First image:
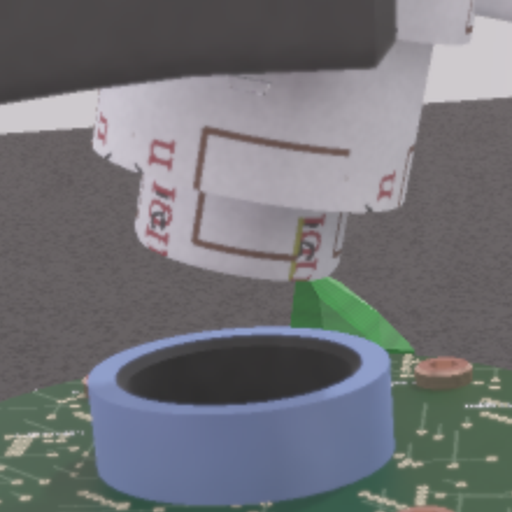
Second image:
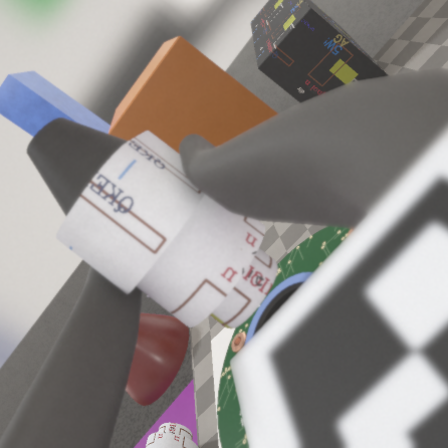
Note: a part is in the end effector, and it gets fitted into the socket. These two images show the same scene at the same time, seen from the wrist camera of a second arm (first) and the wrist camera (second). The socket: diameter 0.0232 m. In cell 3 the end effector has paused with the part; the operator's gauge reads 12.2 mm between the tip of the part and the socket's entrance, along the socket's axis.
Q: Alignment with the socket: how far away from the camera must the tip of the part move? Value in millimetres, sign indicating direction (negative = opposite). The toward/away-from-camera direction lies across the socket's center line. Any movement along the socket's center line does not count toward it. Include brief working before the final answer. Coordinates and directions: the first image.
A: The first image: tip at (236, 253), socket at (239, 368)
The second image: tip at (252, 295), socket at (285, 326)
Let g be the gap along the axis, d the offset away from the first image's camera, and s the offset to the right in the first image
s ≈ 0.6 mm
In the first image it looks 11.3 mm out along the axis: 0.96 g + 0.28 d = 11.3
In the second image it looks -1.7 mm across the axis (down is positive): 0.95 d - 0.32 s = -1.7
Solving: g = 12.2 mm, d = -1.6 mm
Answer: 1.6
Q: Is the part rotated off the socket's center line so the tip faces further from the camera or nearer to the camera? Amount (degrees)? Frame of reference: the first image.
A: 1° nearer
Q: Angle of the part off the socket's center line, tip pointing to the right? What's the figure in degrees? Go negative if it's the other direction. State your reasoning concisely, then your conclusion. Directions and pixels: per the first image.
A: Tip at (236, 253)
10 mm back along its center line: (252, 152)
If it were straight, that would be at (227, 151)
The difference has a component of 24.7 px to the right
At about 10.3 px/mm, that's 24.7 / 10.3 = 2.4 mm
Its back end leans asin(2.4 / 10) = 14° that way, so its tip points to the left
Answer: -14
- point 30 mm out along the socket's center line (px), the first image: (213, 67)
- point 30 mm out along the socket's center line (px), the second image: (191, 262)
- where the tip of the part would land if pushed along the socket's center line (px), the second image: (289, 320)
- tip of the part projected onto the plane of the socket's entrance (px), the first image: (245, 372)
